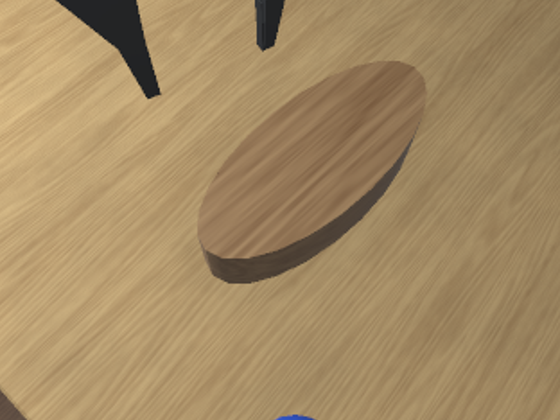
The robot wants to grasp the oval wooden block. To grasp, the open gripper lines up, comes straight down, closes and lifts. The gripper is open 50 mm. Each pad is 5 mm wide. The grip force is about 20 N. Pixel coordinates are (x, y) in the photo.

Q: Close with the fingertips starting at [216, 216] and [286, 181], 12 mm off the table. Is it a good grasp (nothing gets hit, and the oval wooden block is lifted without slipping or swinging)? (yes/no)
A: no
